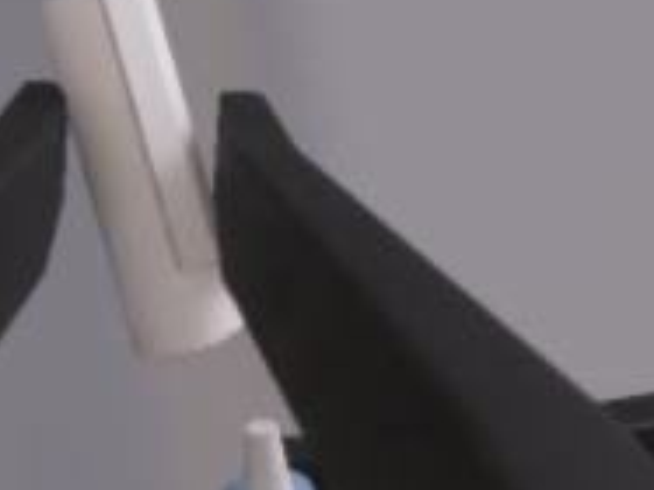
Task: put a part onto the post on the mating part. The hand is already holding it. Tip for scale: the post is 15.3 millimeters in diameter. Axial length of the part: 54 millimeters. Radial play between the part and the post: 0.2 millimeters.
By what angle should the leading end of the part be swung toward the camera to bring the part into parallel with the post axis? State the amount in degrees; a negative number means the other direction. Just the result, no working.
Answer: -7
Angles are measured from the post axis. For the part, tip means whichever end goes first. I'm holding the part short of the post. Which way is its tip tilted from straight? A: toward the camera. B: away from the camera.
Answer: A
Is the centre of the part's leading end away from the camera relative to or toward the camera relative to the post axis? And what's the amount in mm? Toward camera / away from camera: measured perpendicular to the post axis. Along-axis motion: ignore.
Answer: 0 mm
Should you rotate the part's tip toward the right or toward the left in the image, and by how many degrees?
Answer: Toward the left, 12°
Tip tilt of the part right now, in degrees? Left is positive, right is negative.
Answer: -12°
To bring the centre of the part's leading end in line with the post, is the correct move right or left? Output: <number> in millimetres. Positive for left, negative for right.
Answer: -9
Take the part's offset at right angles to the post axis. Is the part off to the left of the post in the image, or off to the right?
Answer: It's off to the left.
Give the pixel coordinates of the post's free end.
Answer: (261, 426)
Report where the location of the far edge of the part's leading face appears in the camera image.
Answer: (193, 318)
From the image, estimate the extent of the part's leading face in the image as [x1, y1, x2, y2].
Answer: [135, 311, 247, 360]
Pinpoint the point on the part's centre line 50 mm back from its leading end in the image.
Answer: (99, 15)
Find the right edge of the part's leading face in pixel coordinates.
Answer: (247, 317)
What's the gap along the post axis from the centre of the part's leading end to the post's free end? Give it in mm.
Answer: 15 mm
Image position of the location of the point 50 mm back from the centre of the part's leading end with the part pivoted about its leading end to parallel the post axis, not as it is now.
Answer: (163, 4)
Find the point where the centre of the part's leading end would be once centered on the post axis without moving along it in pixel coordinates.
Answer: (254, 330)
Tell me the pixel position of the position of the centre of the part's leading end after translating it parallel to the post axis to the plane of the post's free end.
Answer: (199, 431)
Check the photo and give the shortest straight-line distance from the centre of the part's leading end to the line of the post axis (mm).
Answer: 9 mm
